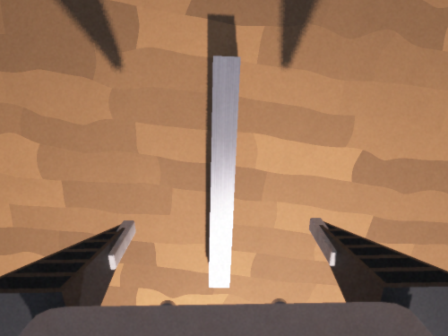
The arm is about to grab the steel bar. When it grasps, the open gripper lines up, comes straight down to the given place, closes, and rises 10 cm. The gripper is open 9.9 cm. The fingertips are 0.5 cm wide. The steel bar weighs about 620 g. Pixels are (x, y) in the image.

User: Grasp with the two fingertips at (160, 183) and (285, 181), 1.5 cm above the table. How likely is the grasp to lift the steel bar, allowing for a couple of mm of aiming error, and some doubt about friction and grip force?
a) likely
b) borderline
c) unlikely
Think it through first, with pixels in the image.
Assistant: Way in: clear.
The fingers overlap it by 0.9 cm from their tips.
Width at the pads: 1.7 cm
Once gripped, the pads press on it head-on.
Weight: about 620 g
Center of mass: (222, 183), 0.2 cm horizontally from the middle of where it's gripped
The pads can hold that.
Answer: a
